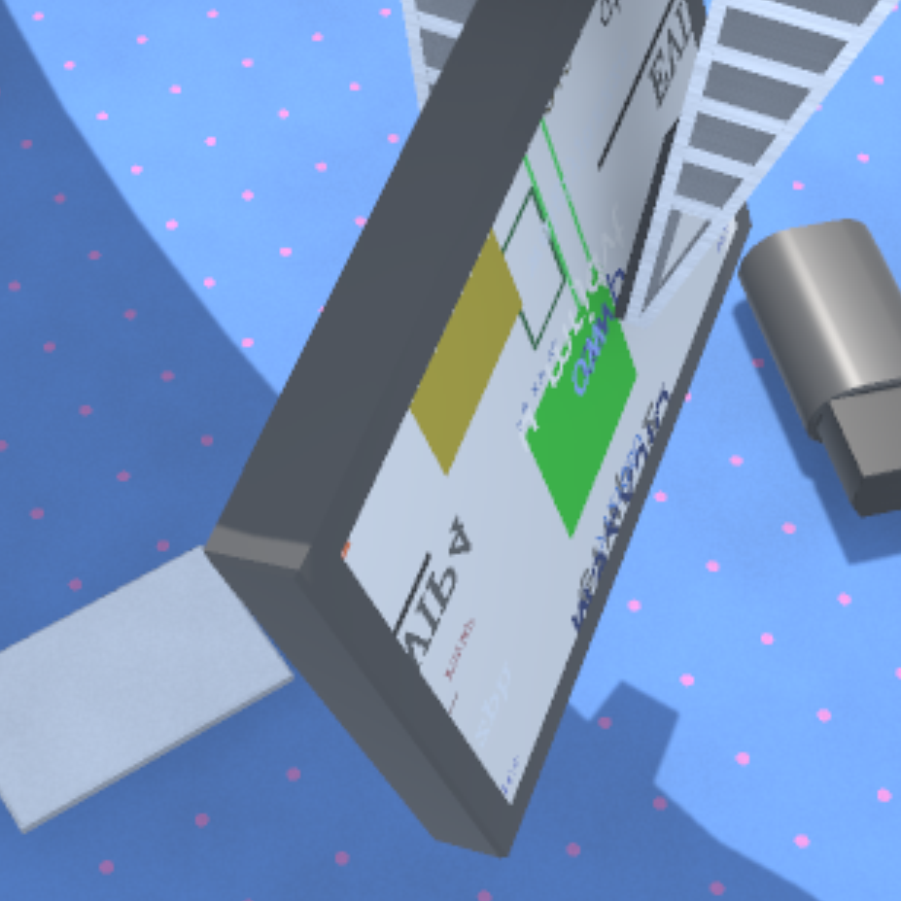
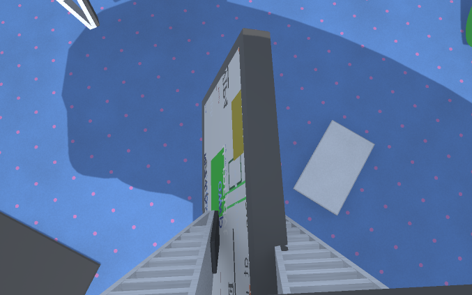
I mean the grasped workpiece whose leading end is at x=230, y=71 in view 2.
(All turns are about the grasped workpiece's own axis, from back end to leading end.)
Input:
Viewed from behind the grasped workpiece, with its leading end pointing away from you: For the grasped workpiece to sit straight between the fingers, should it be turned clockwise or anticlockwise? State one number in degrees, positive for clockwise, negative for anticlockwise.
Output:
-19
